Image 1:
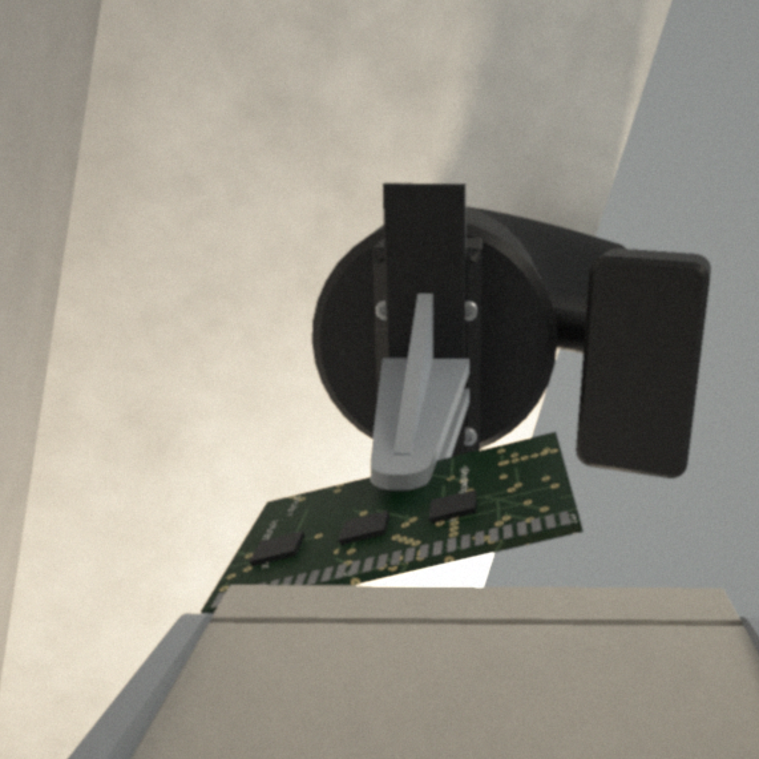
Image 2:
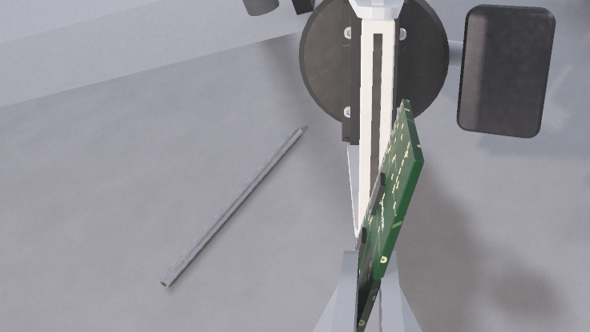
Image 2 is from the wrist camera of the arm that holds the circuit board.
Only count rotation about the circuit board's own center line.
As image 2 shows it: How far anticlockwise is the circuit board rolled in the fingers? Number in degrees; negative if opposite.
-15

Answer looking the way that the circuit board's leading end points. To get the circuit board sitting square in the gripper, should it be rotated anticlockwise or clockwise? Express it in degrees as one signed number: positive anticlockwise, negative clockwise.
15

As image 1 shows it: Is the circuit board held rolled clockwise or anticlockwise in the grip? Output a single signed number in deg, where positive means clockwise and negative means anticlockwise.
-15

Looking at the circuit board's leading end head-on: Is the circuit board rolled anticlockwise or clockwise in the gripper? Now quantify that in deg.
anticlockwise, 15 degrees
